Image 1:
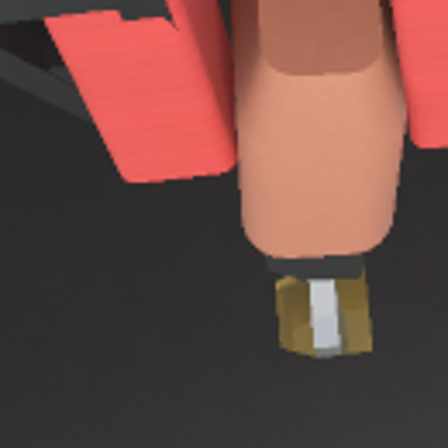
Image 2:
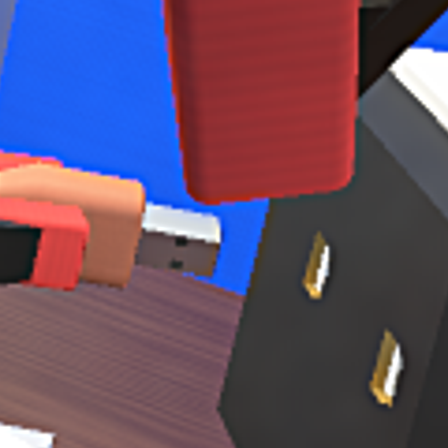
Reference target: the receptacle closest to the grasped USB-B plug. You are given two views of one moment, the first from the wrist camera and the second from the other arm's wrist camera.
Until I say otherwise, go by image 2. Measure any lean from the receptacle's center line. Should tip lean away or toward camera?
away

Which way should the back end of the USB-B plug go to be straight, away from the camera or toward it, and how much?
Toward the camera, 7 degrees.

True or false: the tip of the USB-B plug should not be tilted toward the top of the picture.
False

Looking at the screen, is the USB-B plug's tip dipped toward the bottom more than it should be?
Yes

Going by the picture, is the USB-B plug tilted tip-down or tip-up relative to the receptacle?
tip-down

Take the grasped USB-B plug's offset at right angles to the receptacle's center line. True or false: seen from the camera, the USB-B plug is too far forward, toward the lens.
False
